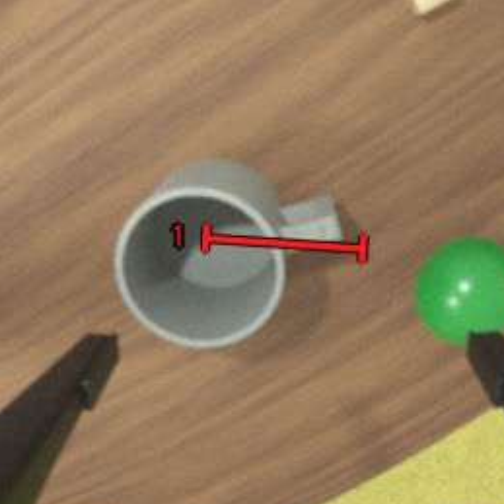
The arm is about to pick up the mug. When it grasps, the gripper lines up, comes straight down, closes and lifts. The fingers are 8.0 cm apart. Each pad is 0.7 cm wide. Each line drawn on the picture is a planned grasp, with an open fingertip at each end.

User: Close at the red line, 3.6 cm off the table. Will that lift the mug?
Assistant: Yes
